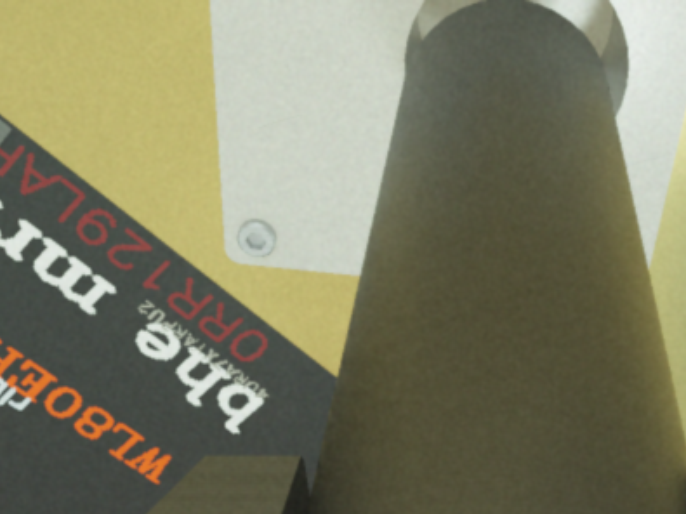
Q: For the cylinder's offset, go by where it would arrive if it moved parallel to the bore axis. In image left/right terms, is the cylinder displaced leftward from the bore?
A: Yes
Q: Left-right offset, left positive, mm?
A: 1.7 mm
